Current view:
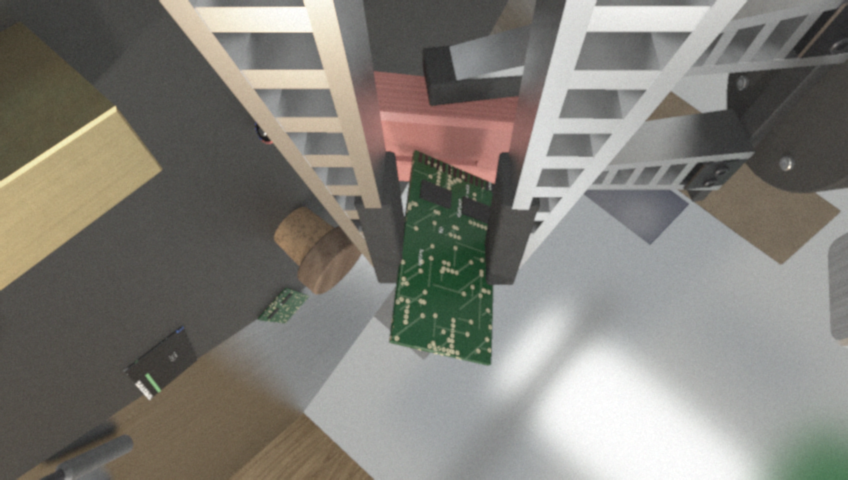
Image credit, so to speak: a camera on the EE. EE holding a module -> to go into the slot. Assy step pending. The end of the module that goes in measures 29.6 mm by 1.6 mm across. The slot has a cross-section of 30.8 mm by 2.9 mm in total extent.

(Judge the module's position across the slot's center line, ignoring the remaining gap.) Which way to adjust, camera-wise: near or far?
Near.

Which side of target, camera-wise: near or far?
Far.

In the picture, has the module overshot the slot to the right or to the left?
It has overshot to the right.

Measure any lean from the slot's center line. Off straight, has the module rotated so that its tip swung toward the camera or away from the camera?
Away from the camera

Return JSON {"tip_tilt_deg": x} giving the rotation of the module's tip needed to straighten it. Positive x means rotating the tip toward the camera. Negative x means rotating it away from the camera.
{"tip_tilt_deg": 2}

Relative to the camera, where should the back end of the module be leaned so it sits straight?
Away from the camera

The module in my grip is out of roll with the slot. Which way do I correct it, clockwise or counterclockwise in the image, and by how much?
Counterclockwise, by 18°.

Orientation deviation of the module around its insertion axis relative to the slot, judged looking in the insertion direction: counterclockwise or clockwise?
clockwise

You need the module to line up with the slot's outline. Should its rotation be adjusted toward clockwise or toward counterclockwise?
It should be adjusted toward counterclockwise.

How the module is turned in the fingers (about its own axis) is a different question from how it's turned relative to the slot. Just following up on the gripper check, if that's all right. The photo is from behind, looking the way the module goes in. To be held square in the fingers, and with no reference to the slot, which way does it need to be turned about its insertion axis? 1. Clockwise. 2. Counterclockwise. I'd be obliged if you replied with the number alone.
2

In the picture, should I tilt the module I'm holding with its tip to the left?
Yes

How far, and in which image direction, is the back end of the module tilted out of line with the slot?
10° to the left
